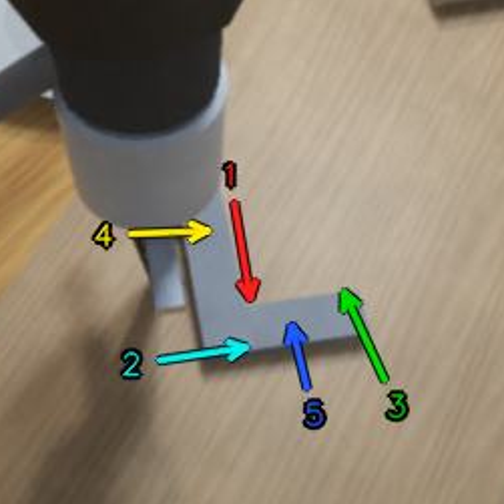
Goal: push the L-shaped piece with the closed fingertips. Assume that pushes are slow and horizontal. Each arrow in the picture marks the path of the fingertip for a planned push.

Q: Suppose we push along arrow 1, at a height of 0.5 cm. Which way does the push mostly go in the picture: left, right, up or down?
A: down

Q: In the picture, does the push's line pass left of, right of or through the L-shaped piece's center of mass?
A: Through it

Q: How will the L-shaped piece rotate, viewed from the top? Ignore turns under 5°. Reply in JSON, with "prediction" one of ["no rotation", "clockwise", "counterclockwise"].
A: {"prediction": "no rotation"}
